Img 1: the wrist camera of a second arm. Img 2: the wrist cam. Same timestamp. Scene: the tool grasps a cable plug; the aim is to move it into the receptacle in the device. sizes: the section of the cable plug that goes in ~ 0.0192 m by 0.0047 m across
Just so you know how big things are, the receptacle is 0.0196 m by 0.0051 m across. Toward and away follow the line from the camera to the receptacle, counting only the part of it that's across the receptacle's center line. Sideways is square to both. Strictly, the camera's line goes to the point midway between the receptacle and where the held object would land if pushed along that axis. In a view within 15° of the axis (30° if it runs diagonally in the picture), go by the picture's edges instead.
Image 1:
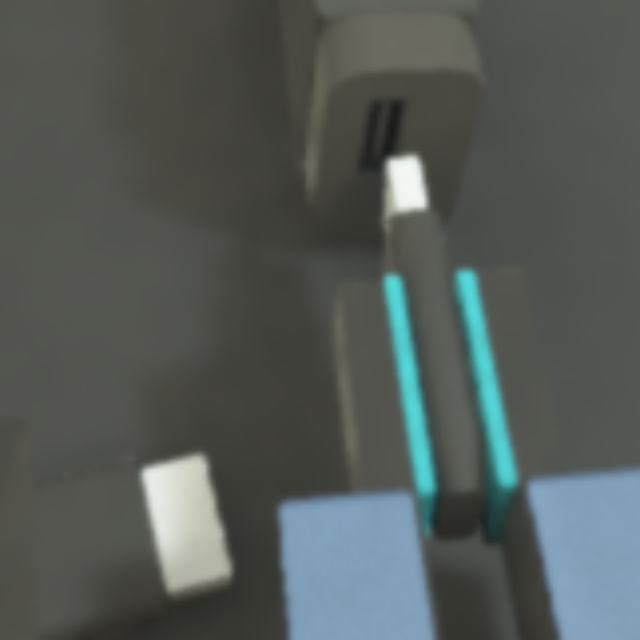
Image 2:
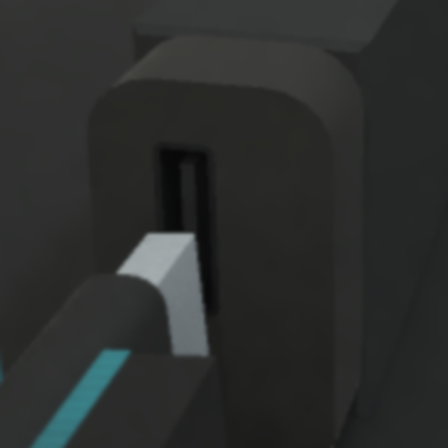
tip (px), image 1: (399, 190)
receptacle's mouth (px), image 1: (381, 136)
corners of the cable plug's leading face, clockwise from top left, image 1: (388, 159), (417, 156), (410, 220), (383, 223)
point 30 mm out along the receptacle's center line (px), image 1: (409, 301)
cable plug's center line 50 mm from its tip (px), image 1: (456, 500)
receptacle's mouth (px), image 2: (187, 231)
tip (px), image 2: (182, 315)
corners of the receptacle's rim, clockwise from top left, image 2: (159, 147), (207, 151), (213, 311), (167, 307)
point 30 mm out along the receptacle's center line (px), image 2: (36, 431)
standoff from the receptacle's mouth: 8 mm
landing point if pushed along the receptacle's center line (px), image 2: (211, 271)
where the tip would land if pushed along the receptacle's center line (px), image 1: (393, 151)

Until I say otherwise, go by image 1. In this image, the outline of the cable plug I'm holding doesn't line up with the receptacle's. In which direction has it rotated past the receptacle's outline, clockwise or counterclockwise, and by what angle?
Counterclockwise, 4.1°.

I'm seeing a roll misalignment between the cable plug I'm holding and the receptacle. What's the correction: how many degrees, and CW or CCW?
4.1° CW

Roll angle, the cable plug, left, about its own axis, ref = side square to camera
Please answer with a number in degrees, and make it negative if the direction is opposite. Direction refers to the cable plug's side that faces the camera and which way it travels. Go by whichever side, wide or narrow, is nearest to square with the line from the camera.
-8.3

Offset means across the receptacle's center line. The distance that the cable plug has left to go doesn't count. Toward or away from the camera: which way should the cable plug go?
Toward the camera

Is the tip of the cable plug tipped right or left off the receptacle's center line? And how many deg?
left, 0.5 deg

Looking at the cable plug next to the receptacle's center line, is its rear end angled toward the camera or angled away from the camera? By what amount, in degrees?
0.0 deg
